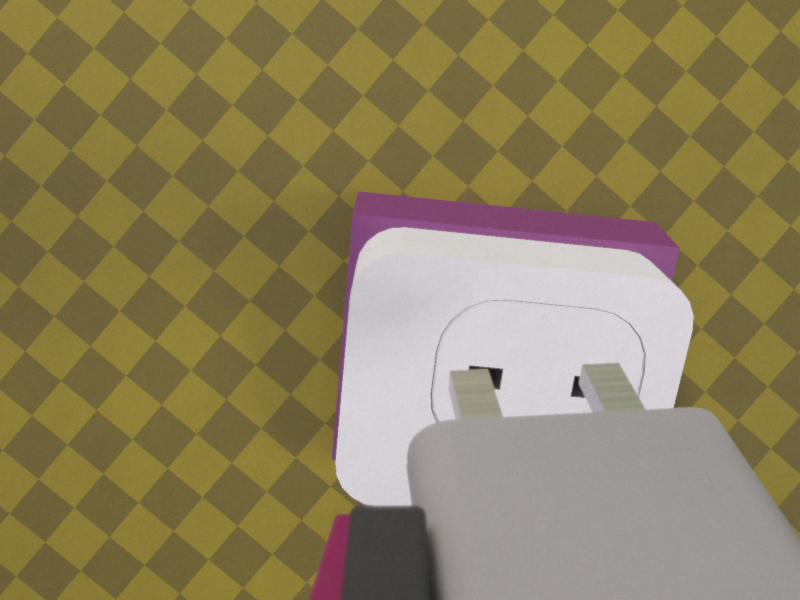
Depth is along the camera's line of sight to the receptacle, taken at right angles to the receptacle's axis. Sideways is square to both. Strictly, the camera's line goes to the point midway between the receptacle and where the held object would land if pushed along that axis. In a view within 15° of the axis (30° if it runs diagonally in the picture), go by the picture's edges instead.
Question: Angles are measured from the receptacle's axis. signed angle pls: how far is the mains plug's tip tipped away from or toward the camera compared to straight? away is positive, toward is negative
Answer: -13.0°
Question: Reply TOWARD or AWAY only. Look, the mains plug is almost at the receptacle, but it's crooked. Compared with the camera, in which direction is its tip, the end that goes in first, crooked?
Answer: TOWARD
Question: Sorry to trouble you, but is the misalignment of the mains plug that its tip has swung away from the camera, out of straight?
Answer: No
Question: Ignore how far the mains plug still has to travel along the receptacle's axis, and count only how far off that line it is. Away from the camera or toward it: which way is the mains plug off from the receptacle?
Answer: toward
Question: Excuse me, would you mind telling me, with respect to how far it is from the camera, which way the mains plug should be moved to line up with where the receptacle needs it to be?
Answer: Farther from the camera
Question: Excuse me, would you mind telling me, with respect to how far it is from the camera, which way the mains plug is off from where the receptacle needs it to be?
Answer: Too near the camera
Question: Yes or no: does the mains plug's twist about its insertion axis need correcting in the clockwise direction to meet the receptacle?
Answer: Yes
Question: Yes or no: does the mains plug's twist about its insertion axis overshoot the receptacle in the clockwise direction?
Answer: No
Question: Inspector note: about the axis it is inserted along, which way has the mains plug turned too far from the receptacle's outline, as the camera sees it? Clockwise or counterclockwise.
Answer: counterclockwise
